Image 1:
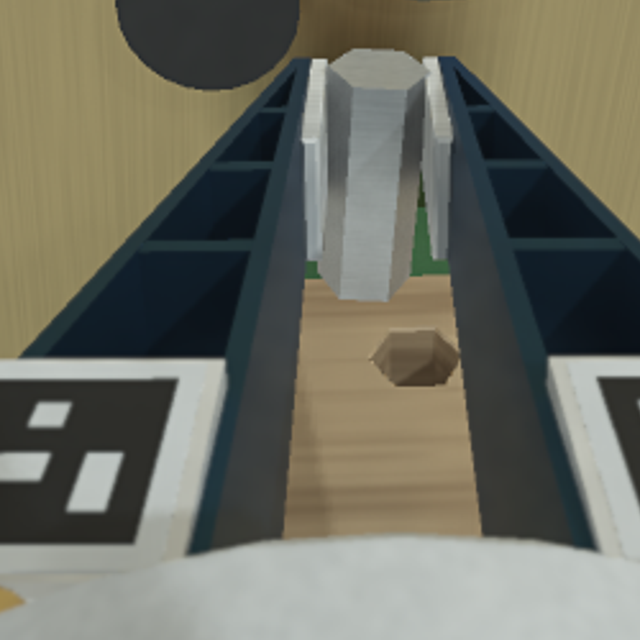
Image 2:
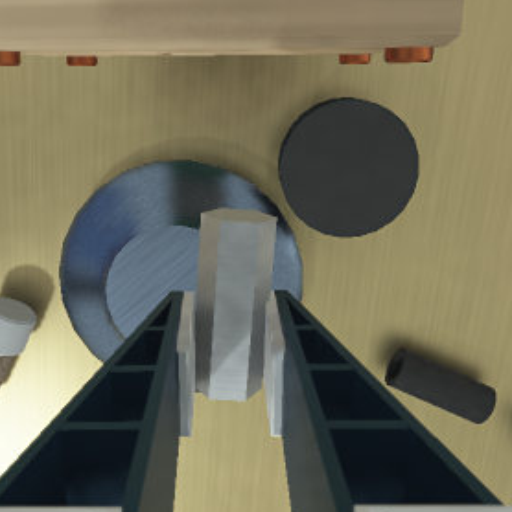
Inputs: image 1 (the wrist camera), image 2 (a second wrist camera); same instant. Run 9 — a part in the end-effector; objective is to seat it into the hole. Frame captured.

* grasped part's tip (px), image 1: [363, 274]
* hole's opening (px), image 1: [416, 355]
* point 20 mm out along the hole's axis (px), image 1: [418, 263]
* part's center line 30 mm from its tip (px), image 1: [377, 100]
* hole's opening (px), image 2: [189, 53]
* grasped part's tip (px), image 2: [239, 215]
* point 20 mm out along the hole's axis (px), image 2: [191, 158]
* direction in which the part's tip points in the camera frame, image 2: [0.06, -0.96, -0.29]
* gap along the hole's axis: 0.0288 m
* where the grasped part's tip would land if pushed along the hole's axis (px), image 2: [239, 51]
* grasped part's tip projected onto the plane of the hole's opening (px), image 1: [364, 417]

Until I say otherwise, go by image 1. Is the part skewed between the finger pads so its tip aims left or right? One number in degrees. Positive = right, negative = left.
-4

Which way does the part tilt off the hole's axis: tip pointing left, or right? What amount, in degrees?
left, 4 deg

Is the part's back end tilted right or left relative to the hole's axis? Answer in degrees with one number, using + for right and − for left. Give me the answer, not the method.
4

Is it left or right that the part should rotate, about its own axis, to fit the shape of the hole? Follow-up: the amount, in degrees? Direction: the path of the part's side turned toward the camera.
right, 2 deg

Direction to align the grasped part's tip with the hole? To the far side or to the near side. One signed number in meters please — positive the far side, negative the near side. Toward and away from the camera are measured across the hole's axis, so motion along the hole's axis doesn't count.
0.0149

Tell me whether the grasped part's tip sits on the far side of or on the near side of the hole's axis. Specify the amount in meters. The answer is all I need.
near side, 0.0149 m

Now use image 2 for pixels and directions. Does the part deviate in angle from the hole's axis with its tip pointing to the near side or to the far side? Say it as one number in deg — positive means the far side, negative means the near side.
1

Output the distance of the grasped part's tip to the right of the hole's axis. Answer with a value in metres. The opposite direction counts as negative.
0.0090

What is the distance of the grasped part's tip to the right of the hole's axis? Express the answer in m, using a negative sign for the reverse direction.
0.0090
